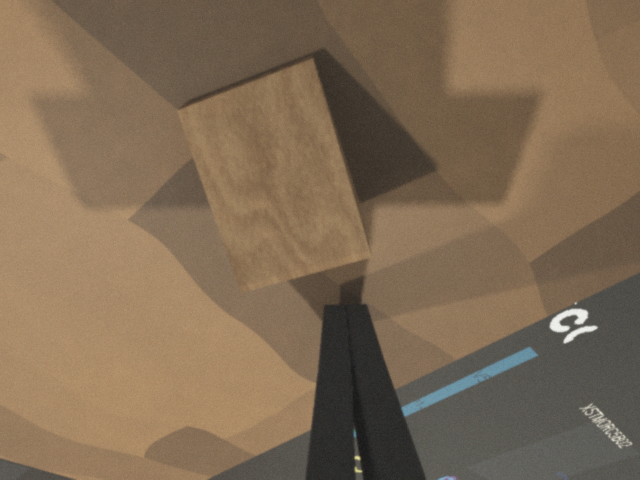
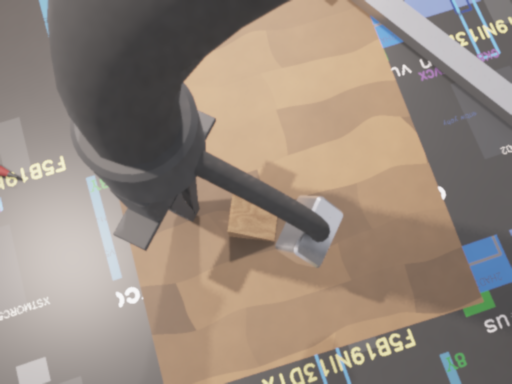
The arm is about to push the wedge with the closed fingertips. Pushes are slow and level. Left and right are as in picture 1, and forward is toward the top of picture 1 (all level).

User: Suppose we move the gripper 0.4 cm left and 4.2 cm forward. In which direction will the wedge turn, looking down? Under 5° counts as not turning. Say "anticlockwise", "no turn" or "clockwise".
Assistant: anticlockwise
